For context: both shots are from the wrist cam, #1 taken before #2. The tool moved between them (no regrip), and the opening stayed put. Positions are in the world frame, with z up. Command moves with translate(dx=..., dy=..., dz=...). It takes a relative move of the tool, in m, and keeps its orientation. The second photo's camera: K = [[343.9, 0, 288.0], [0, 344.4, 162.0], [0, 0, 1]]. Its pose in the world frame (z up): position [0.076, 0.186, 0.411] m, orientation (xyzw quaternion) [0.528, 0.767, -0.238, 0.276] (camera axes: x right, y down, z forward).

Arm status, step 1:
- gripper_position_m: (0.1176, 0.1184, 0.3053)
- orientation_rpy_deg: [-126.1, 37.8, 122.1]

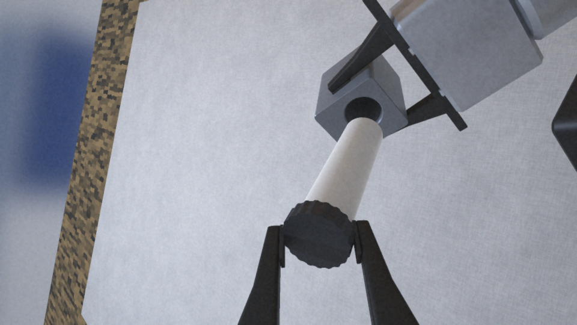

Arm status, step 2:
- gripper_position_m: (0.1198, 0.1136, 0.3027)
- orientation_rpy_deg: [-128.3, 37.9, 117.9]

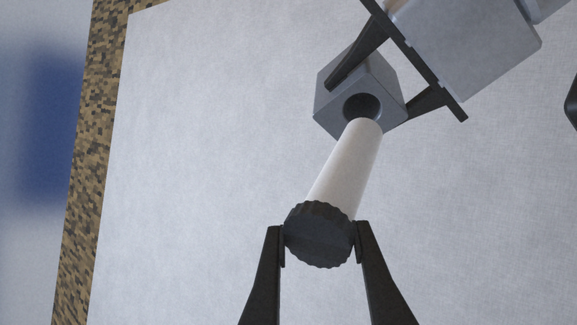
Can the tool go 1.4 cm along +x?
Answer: translate(dx=0.0140, dy=0.0000, dz=0.0000)

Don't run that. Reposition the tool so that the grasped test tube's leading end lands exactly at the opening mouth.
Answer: translate(dx=-0.0133, dy=-0.0185, dz=-0.0189)
